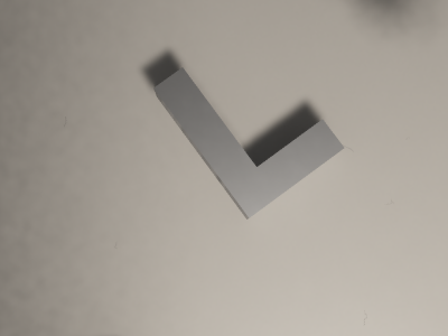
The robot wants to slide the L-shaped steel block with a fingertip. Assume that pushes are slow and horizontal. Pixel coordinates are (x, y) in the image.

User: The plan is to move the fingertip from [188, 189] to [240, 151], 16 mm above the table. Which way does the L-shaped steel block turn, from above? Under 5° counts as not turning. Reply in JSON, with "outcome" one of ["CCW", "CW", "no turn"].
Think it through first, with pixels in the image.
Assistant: In the image, it goes mostly right.
The center of mass is at [243, 150].
The push's line passes through the center of mass.
Pushing right, through the center of mass, slides it with almost no turn.
Answer: {"outcome": "no turn"}
